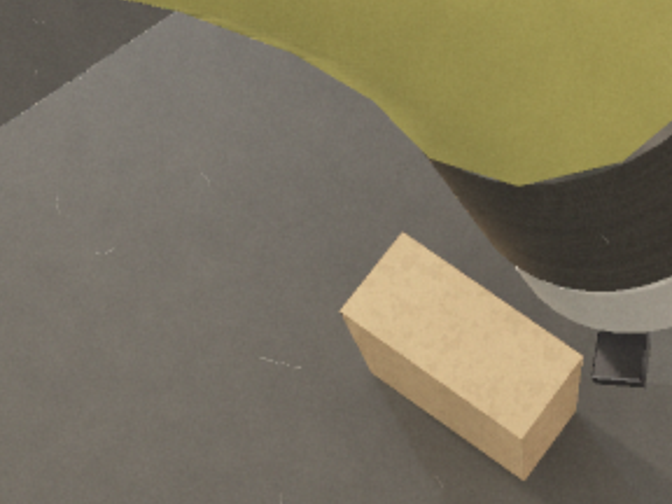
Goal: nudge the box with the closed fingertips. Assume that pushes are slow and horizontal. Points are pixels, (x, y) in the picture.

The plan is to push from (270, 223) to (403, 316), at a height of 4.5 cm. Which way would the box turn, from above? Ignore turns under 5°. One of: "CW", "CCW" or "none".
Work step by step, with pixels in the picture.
In the picture, it goes mostly right.
The center of mass is at (467, 365). Projected to the push's height, it's at (466, 358).
The push's line passes through the center of mass.
Pushing right, through the center of mass, slides it with almost no turn.
Answer: none
